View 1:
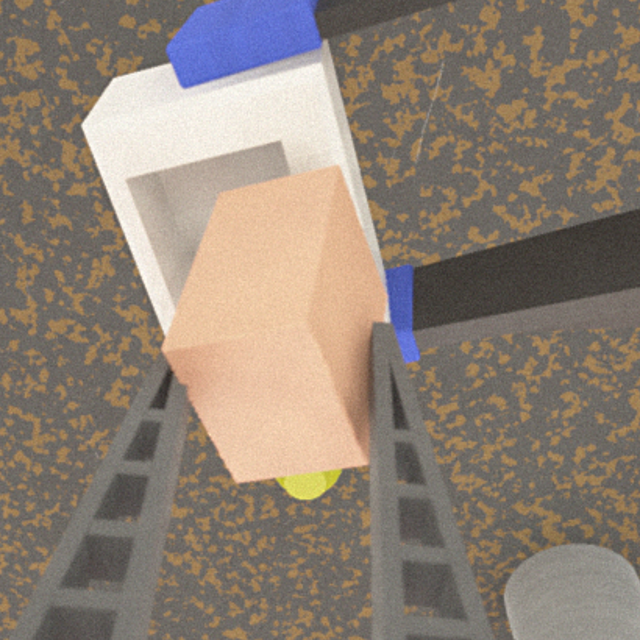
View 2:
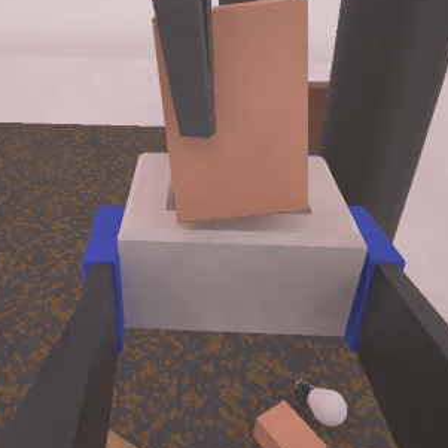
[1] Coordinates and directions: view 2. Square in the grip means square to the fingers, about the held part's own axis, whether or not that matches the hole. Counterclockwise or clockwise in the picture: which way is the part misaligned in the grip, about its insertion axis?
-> counterclockwise
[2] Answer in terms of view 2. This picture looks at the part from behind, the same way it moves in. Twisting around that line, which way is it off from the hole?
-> Counterclockwise.
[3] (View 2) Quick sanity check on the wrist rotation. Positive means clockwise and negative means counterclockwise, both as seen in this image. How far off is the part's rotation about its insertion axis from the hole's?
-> -3.7°
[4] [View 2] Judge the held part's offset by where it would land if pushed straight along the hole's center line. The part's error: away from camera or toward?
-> Toward the camera.
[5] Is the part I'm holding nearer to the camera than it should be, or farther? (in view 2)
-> It's nearer than it should be.
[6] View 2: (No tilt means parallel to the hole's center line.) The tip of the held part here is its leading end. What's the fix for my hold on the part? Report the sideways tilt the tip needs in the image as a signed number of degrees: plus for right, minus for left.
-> -7.6°
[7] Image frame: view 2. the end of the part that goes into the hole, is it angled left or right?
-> right
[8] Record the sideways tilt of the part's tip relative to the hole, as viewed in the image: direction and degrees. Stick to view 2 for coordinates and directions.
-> Right, 7.6°
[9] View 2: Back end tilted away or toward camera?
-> away
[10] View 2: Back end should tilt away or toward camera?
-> toward
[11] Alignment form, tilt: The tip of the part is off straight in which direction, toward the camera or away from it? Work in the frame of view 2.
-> The tip is off straight by 7.4° toward the camera.
